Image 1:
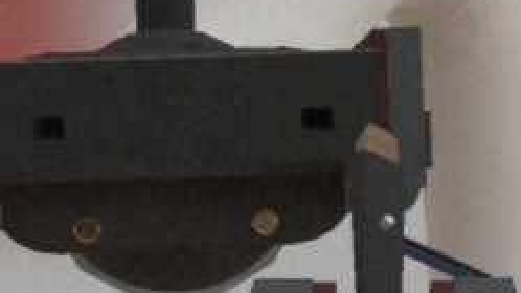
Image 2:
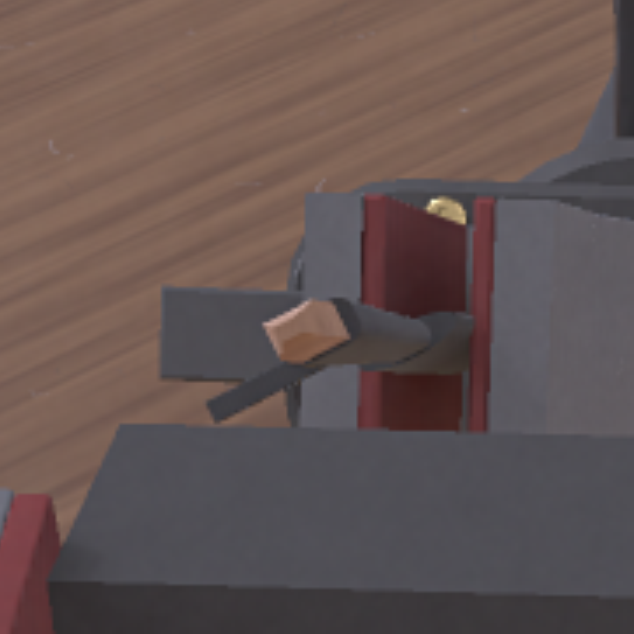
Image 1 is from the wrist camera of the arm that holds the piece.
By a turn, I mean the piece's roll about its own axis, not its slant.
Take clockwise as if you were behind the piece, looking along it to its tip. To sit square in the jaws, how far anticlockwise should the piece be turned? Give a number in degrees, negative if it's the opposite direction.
28.5
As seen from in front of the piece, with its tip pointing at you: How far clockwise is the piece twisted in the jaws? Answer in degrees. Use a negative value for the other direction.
-28.5
